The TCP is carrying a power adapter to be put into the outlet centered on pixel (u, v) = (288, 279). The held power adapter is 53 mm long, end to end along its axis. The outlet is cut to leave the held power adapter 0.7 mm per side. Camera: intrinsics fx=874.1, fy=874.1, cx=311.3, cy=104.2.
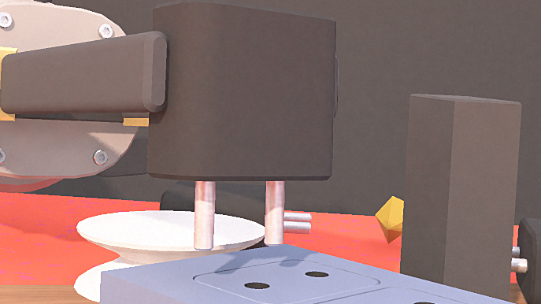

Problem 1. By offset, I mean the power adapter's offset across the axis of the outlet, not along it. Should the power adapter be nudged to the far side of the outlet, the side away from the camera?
Yes

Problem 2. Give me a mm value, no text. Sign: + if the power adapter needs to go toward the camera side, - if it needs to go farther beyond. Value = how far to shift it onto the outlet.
-3.2

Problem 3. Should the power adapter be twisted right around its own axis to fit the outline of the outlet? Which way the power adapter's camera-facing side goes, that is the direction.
Yes

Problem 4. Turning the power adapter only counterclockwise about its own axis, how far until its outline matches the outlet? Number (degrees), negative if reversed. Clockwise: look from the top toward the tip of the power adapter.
6

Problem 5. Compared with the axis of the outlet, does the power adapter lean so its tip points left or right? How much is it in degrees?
1° right

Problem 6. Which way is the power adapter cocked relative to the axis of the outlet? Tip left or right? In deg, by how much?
1° right

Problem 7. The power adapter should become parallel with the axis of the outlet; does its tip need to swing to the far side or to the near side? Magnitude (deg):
5° to the far side

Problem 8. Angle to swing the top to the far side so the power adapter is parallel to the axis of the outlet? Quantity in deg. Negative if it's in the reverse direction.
-5

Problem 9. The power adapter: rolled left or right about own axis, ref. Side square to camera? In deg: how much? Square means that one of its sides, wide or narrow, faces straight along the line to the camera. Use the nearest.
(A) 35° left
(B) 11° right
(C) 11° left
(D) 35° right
D

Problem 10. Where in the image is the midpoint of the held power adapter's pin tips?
x=239, y=247

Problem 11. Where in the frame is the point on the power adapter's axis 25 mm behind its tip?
x=243, y=135

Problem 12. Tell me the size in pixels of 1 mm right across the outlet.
4.4

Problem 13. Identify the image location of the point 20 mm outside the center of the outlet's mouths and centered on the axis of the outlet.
x=292, y=192

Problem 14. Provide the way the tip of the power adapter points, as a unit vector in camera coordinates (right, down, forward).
[-0.03, 1.00, -0.04]

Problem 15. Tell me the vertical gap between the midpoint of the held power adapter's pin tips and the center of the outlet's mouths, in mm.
7.6

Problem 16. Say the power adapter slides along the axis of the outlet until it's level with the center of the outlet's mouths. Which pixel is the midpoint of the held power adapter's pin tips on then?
x=237, y=281

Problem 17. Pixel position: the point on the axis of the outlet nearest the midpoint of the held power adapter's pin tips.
x=289, y=246
